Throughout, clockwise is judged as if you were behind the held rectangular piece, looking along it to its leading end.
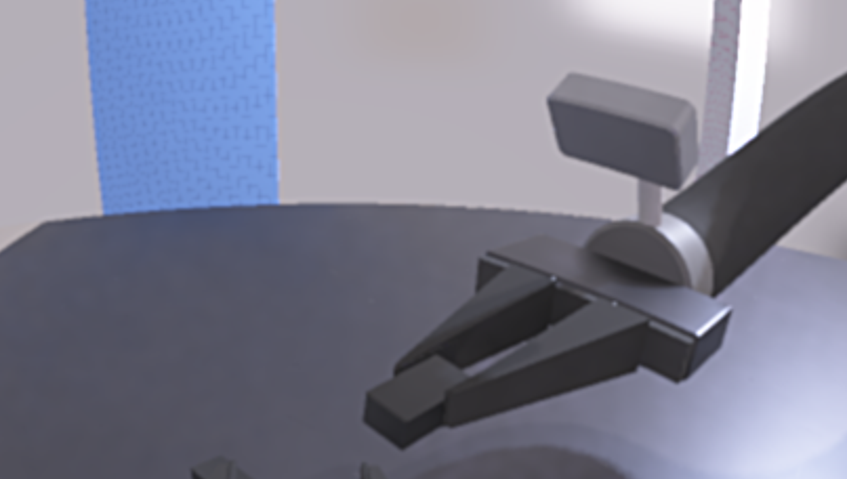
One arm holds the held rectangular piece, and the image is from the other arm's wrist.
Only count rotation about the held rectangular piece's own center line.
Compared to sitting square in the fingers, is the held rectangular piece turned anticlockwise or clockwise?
anticlockwise
